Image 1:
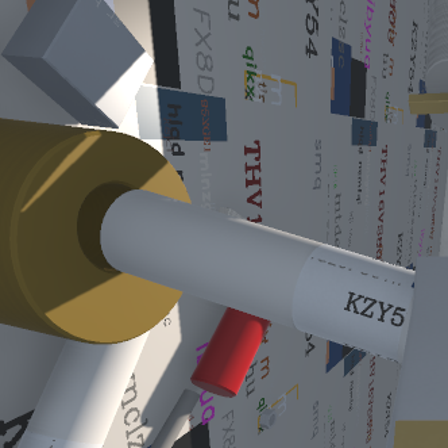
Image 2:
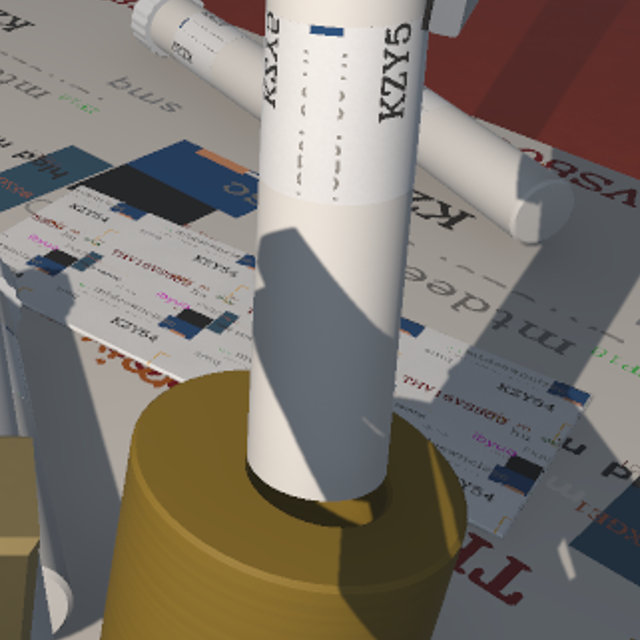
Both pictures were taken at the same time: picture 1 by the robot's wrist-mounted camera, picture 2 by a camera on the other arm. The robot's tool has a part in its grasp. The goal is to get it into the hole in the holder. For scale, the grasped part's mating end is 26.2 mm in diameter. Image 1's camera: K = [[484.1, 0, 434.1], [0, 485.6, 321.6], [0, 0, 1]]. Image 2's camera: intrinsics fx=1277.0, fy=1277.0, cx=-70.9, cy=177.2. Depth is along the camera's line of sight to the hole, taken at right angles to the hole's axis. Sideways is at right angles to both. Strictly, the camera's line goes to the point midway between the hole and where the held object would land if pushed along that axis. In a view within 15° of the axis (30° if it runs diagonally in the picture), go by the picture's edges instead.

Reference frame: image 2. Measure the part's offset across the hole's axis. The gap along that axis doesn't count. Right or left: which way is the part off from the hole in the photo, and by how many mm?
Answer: Left, 1.0 mm
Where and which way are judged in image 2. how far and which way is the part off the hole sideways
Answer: 1.0 mm left
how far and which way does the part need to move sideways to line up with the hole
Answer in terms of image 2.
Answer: 1.0 mm right
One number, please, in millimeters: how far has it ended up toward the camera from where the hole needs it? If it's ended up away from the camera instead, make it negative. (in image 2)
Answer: +1.1 mm
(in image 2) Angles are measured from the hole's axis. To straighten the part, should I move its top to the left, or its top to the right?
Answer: Top to the right
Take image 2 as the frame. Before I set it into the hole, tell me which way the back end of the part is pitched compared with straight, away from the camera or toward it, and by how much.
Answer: Away from the camera by 2°
